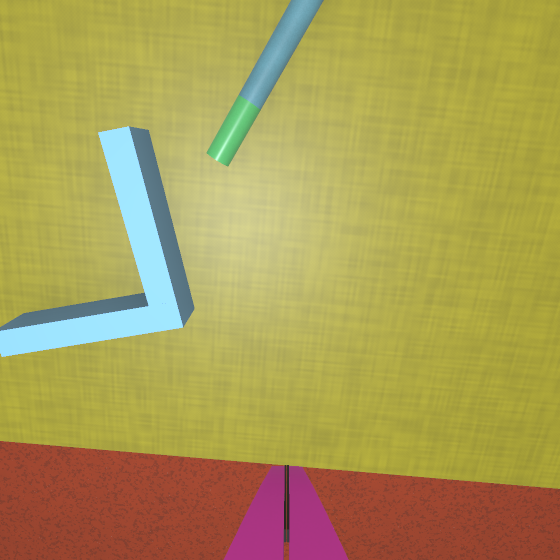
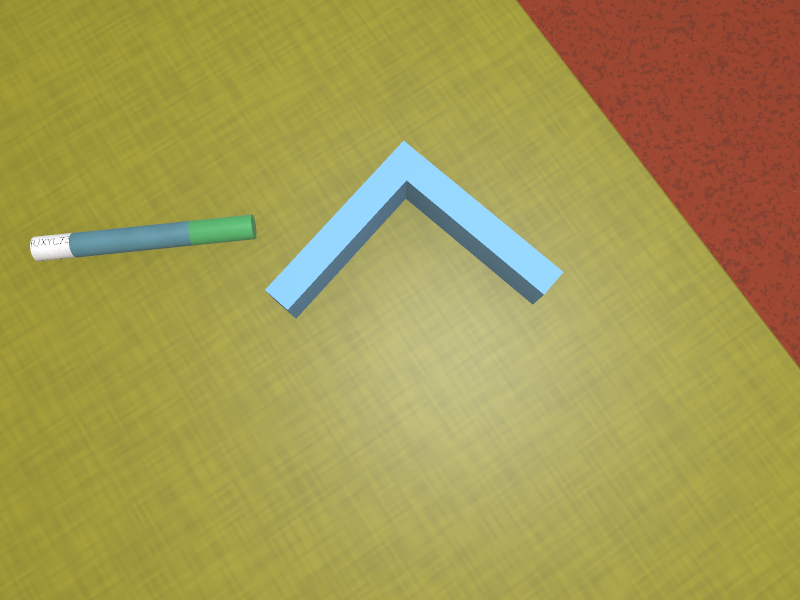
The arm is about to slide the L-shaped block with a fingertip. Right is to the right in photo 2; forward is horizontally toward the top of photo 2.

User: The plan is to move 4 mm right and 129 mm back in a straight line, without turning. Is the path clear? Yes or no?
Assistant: Yes
